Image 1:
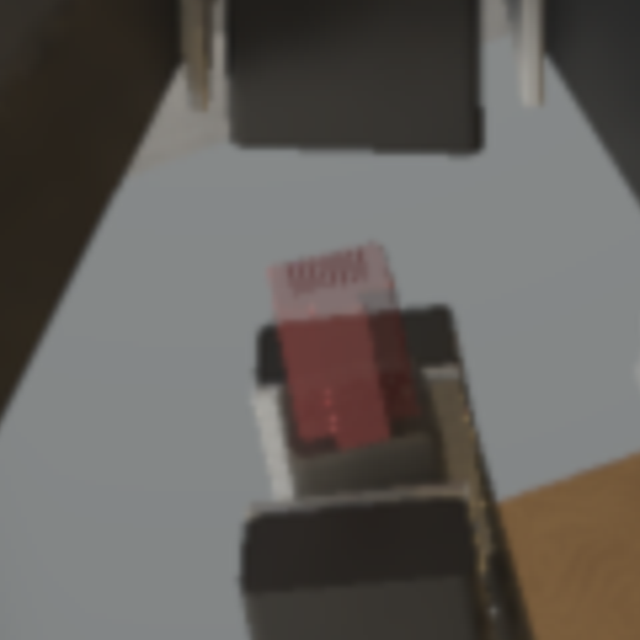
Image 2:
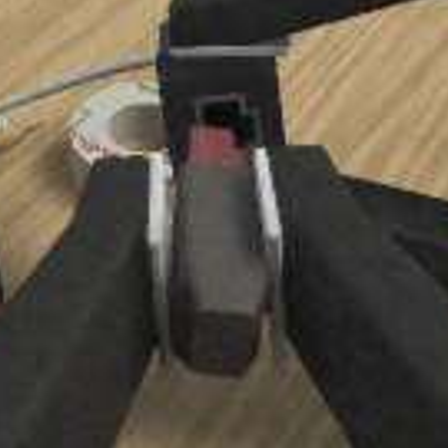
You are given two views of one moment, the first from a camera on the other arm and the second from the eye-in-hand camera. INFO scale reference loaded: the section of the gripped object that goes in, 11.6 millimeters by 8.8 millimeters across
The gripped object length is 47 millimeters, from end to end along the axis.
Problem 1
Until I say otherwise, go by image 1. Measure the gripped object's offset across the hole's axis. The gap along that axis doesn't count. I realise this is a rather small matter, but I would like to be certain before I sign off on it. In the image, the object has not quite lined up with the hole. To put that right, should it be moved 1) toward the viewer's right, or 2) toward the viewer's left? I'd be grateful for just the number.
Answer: 1
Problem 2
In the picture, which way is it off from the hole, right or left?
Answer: left
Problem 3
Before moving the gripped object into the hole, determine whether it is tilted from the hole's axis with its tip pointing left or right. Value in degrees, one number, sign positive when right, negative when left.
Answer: -7
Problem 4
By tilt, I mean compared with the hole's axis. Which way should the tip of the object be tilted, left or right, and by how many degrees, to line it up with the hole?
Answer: Right, 7 degrees
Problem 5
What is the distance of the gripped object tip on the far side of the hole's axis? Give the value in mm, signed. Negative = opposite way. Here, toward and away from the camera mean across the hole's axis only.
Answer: 3
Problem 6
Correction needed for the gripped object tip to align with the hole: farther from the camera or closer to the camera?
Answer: Closer
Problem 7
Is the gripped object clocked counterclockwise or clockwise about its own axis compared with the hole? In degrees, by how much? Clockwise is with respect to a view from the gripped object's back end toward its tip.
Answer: 14° clockwise
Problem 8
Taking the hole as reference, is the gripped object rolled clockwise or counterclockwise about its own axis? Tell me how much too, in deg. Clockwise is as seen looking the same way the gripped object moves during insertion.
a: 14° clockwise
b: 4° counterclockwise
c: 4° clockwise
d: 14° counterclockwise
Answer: a
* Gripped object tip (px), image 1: (328, 274)
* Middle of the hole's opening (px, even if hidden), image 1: (360, 80)
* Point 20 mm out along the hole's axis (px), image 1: (368, 269)
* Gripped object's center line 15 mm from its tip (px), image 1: (354, 404)
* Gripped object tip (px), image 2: (208, 158)
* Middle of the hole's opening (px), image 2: (223, 131)
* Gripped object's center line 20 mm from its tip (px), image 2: (212, 223)
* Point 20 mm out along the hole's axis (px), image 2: (228, 171)
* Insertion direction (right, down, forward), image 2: [0.07, -0.20, 0.98]
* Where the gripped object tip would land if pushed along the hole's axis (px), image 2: (205, 113)
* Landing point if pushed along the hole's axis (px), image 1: (318, 60)
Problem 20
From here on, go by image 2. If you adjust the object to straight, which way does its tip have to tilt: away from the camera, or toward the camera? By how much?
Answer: Away from the camera, 7 degrees
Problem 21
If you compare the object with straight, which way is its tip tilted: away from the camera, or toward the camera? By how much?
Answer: Toward the camera, 7 degrees
